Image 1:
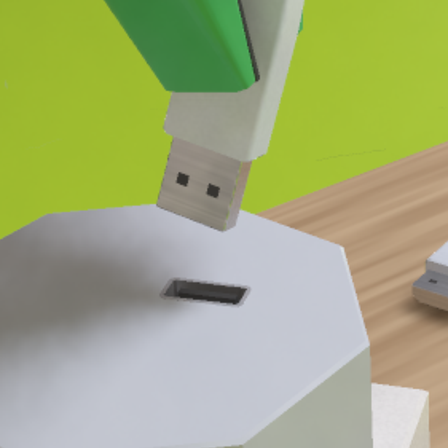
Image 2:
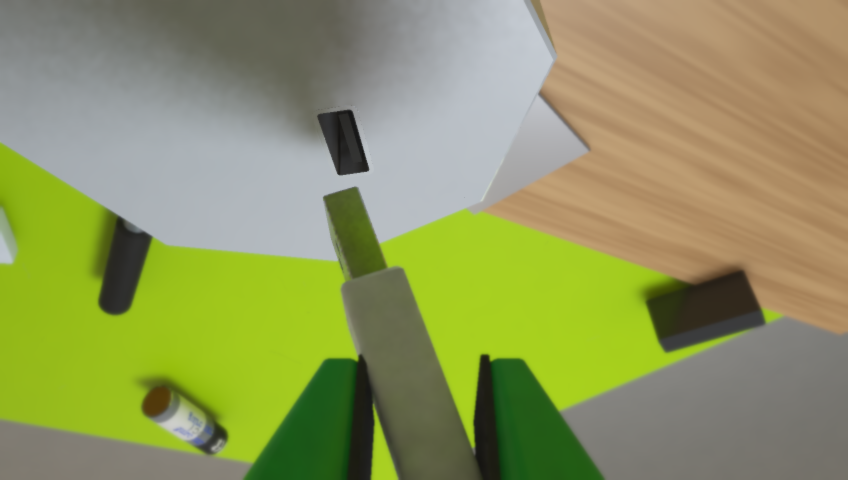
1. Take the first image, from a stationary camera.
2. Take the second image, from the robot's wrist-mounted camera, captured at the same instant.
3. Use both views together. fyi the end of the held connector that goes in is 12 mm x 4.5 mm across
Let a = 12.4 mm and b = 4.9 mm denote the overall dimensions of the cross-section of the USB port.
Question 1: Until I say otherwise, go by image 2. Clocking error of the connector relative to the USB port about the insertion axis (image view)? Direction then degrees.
CW 7 deg
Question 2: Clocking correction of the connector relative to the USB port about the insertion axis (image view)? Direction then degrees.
CCW 7 deg
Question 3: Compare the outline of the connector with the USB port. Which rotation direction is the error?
Clockwise
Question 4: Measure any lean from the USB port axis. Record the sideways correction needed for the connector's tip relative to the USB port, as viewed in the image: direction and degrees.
Right, 17°
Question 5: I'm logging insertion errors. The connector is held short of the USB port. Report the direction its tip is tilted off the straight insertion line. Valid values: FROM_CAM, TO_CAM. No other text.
TO_CAM
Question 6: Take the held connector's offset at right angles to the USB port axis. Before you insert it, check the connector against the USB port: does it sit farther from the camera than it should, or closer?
Closer
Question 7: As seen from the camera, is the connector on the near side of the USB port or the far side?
near
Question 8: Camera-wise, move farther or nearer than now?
Farther
